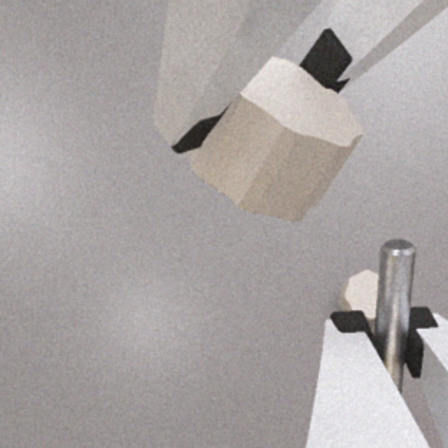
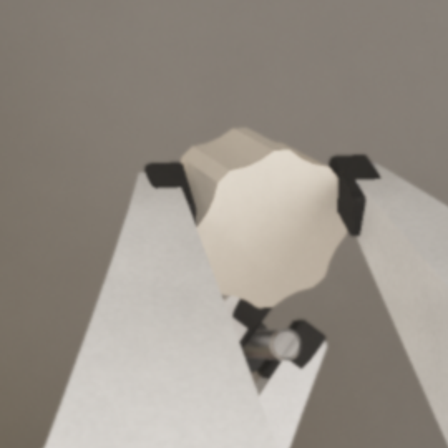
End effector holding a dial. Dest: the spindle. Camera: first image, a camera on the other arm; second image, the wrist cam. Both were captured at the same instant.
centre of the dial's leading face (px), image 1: x=249, y=172
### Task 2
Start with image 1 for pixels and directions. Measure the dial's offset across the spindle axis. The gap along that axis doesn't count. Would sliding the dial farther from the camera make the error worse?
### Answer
Yes
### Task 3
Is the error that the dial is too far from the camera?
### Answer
Yes
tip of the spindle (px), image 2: x=286, y=344
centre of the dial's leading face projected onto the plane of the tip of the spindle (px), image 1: x=250, y=222
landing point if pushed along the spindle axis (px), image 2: x=223, y=209
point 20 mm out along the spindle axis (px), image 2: x=316, y=344
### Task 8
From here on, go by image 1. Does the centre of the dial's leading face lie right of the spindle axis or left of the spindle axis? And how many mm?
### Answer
left, 26 mm
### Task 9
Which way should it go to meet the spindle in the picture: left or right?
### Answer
Right
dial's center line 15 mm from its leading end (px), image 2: x=270, y=228
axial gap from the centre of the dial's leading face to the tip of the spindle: 10 mm
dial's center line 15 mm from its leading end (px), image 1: x=290, y=100
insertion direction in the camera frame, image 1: [0.04, 0.85, 0.52]
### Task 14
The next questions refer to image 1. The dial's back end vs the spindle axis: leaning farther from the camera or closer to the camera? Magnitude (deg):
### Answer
closer, 8 deg
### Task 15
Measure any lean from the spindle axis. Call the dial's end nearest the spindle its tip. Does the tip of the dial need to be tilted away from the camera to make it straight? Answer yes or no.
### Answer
no
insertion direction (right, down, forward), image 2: [-0.03, 0.16, 0.99]
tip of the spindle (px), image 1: x=398, y=244
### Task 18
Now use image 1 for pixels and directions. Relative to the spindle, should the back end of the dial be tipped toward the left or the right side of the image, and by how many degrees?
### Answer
Toward the left side, 29 degrees
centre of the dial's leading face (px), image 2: x=232, y=201
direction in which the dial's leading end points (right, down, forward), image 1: [-0.43, 0.66, 0.62]
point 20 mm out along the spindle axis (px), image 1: x=408, y=127
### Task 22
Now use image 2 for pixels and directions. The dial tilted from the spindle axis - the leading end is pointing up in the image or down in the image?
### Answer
up
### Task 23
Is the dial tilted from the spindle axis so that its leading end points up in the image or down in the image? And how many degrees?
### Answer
up, 26 deg
